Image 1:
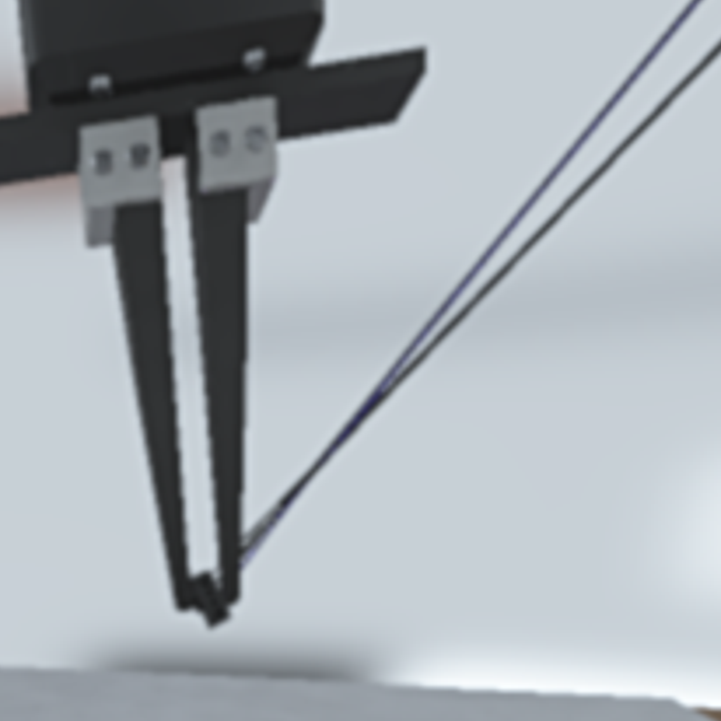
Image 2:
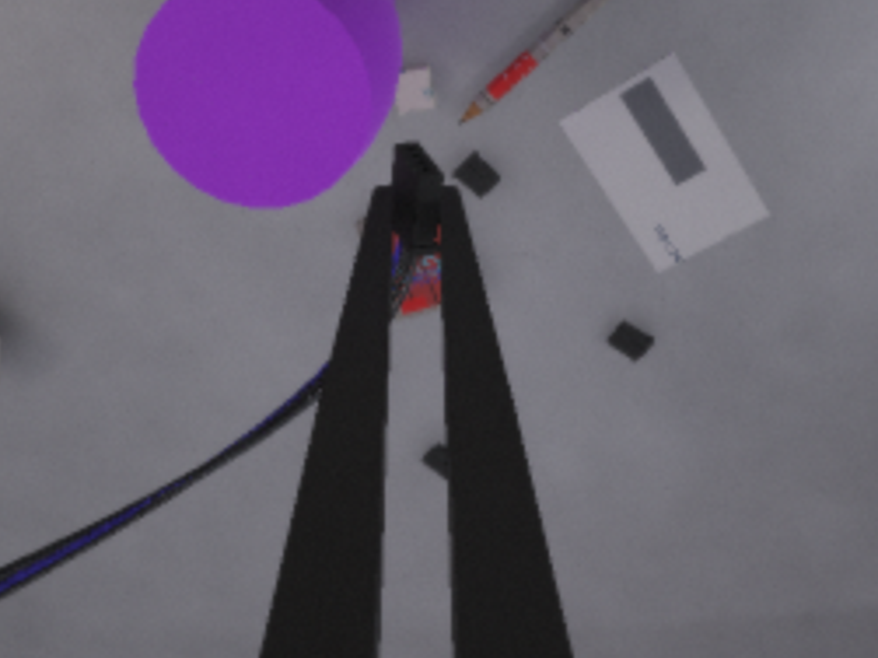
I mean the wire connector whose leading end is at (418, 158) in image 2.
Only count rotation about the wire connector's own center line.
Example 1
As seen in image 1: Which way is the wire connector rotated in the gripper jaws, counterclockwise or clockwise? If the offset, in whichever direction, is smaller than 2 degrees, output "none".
counterclockwise

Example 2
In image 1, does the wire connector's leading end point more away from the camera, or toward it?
toward

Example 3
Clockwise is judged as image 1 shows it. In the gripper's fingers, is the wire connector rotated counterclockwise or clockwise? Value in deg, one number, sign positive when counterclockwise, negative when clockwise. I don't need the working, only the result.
21

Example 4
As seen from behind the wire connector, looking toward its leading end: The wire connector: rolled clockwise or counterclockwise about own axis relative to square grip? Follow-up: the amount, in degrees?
clockwise, 21 degrees

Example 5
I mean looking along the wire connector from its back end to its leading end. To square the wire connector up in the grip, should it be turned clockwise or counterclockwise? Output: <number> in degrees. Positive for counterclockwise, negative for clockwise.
21

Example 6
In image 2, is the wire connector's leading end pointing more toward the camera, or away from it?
toward
